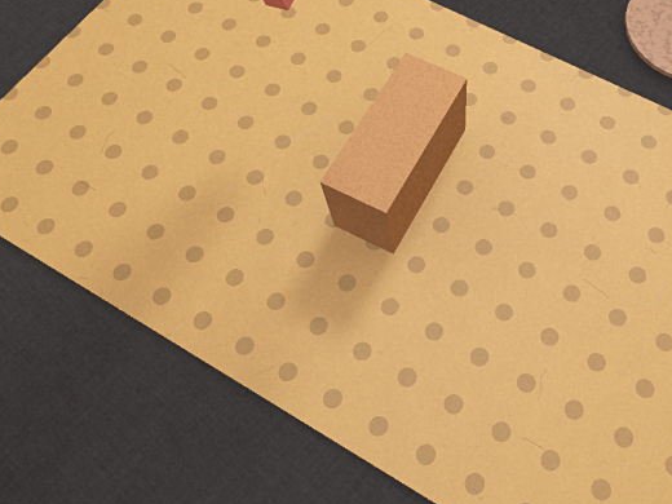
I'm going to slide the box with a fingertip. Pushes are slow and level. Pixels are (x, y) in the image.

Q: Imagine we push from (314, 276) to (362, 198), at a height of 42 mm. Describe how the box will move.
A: It slides along with almost no turn.
